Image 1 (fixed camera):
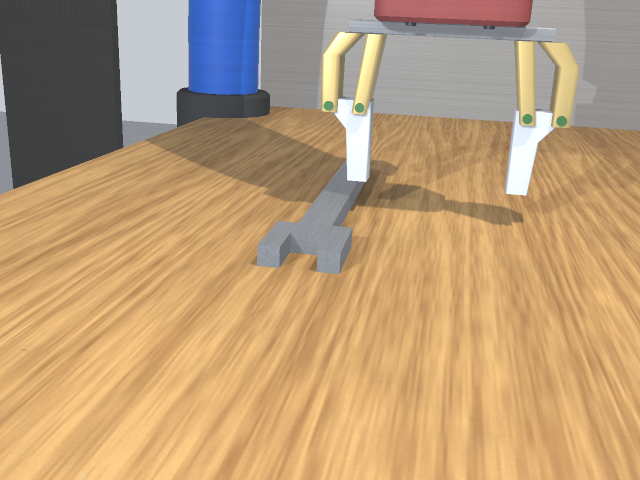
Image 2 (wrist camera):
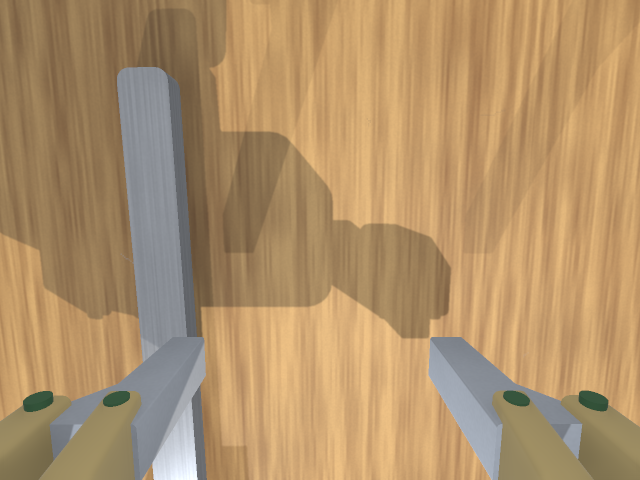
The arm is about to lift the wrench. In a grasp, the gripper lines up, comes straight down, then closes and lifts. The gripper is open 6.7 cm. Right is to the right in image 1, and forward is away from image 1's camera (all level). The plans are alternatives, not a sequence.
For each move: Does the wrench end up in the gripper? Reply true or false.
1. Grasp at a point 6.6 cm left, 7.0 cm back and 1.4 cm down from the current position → true
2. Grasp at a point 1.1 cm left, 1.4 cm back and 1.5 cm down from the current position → false
